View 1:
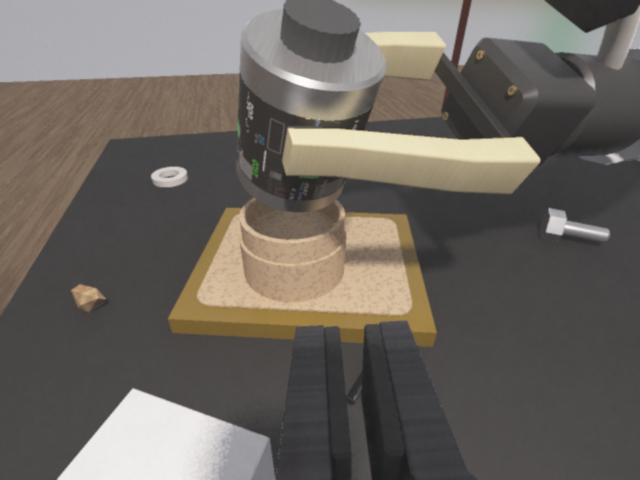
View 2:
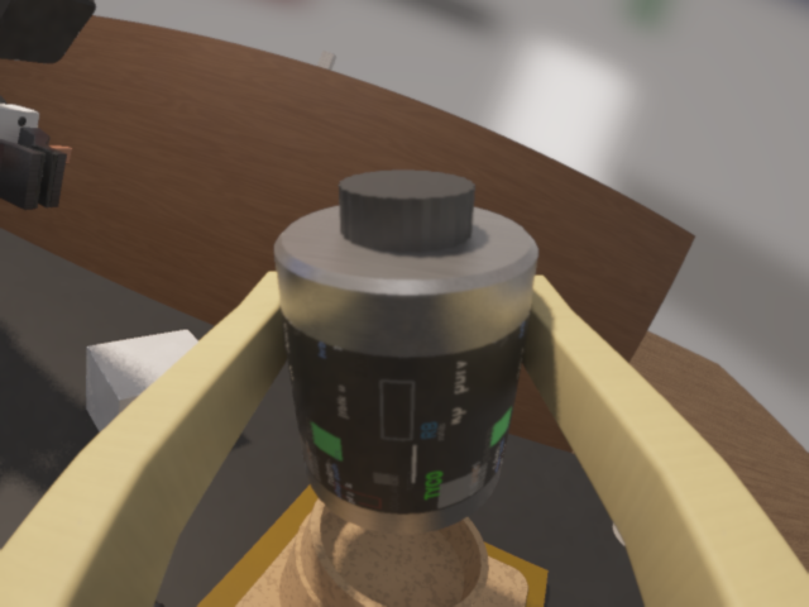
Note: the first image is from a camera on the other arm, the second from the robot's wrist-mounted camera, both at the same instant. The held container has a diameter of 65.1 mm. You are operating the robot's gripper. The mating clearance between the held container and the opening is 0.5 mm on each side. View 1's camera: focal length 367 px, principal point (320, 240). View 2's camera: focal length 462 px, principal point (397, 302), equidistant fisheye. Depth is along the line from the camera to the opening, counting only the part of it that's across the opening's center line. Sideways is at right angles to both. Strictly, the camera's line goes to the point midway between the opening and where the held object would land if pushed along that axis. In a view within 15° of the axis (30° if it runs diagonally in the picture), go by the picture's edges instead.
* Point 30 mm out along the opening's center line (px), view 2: (435, 489)
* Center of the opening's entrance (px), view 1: (292, 212)
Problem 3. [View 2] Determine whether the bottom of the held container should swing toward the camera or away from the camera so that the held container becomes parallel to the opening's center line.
Toward
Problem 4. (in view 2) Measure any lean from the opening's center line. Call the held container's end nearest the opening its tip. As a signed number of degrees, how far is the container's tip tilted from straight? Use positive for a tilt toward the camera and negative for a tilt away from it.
-13°
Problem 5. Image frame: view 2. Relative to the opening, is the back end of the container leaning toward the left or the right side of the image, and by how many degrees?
Toward the left side, 17 degrees
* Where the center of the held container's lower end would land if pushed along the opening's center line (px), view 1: (293, 224)
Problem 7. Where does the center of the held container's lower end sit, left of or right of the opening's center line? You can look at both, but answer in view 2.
Left
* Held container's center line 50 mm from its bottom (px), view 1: (305, 100)
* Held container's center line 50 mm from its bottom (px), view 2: (405, 330)
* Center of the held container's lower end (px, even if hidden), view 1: (291, 173)
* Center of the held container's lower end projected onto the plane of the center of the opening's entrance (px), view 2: (367, 524)
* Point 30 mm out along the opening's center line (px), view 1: (291, 172)
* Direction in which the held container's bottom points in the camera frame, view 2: [0.00, 0.89, 0.45]
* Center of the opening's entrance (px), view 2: (404, 539)
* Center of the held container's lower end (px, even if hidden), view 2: (403, 458)
